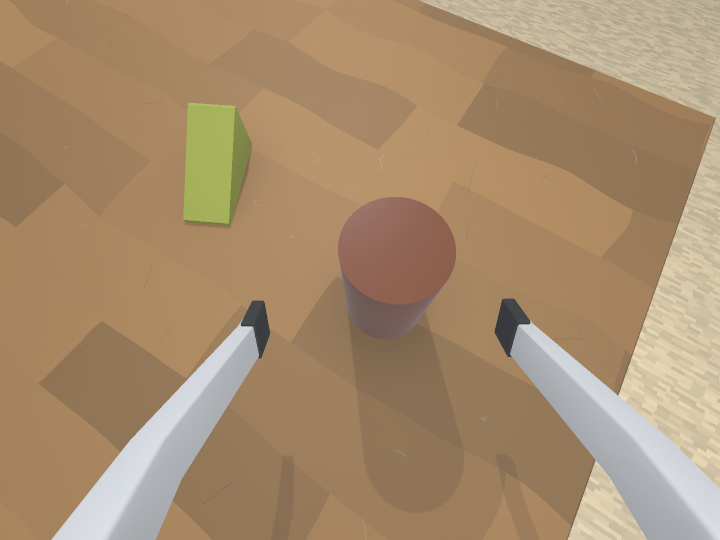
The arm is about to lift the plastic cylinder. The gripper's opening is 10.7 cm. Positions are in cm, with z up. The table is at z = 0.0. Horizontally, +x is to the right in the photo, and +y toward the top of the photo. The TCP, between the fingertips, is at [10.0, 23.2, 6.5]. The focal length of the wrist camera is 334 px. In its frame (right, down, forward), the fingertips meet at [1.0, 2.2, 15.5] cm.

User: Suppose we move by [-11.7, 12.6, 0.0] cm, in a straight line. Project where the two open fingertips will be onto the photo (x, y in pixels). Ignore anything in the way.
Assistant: [95, 111] and [272, 109]

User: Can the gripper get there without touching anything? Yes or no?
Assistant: No

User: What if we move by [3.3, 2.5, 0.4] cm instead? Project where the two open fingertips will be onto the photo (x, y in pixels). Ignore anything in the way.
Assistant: [338, 263] and [562, 261]

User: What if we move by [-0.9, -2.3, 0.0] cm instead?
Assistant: [241, 369] and [483, 368]

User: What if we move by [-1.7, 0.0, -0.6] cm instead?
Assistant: [235, 320] and [457, 318]

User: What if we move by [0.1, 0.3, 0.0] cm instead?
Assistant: [270, 310] and [499, 308]

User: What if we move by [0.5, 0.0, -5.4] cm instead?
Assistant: [298, 336] and [471, 335]

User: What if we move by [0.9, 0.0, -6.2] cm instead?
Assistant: [306, 338] and [474, 337]

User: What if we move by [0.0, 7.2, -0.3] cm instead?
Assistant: [281, 190] and [476, 188]
